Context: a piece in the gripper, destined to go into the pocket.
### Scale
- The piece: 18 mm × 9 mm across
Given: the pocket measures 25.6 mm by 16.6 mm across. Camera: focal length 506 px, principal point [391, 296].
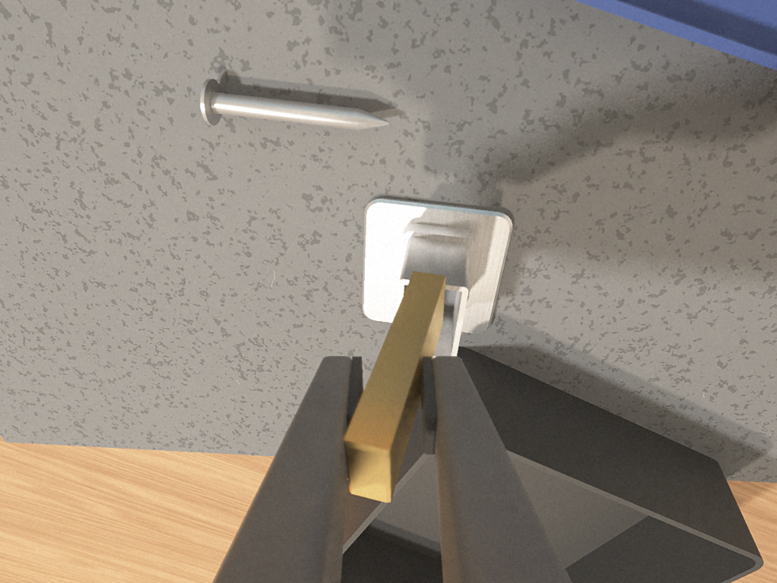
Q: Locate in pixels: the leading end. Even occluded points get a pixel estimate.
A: [428, 297]

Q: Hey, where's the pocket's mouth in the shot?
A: [428, 323]

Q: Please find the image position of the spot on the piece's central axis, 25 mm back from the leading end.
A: [407, 359]

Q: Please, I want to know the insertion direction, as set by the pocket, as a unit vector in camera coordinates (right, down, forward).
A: [0.13, -0.58, 0.80]

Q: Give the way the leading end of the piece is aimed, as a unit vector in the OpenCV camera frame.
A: [0.26, -0.60, 0.75]

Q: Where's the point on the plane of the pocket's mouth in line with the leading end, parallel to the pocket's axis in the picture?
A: [429, 295]

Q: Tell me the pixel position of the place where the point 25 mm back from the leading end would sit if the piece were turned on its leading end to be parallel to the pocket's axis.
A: [421, 357]

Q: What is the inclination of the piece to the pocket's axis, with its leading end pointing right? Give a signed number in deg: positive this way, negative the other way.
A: 7.7

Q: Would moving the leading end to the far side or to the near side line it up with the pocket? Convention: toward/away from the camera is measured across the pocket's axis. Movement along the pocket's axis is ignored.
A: far side

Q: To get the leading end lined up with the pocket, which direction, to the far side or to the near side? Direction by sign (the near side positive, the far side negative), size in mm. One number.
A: -10.1

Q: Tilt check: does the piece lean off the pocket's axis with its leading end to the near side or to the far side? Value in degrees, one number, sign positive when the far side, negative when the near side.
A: -3.1

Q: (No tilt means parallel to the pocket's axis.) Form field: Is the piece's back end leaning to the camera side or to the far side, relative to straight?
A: The back end leans 3.1° to the far side.

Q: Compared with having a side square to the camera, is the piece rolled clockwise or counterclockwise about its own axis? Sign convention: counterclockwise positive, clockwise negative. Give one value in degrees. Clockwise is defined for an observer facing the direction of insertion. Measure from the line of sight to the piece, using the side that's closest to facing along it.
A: 12.9

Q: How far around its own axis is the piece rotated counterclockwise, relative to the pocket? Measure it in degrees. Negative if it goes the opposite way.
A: 3.6

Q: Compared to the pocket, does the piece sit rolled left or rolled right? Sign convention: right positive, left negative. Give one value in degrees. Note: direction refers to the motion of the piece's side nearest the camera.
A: -3.6
